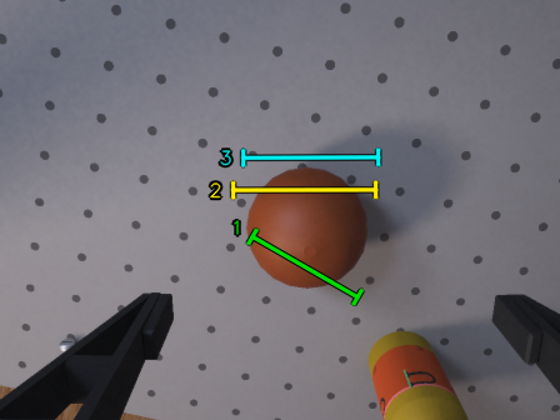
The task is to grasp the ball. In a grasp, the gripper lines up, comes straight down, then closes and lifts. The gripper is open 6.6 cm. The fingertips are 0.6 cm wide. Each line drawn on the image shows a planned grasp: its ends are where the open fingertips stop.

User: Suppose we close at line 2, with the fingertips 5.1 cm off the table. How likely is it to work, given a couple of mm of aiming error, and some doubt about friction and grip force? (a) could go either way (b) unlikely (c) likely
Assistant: b
